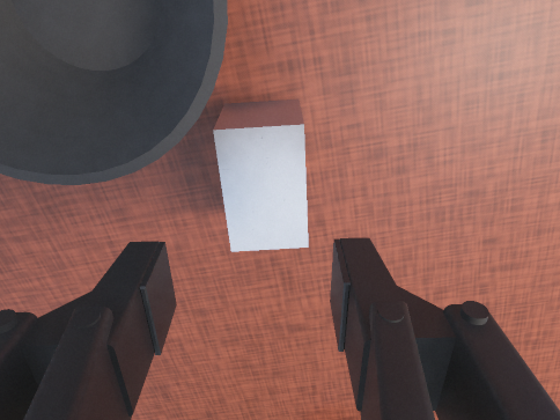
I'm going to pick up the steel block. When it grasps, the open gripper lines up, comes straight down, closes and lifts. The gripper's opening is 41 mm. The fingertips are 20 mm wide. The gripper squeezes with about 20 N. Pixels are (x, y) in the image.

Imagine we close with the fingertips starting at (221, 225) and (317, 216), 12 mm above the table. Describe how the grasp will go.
It's held firmly, and lifts cleanly.
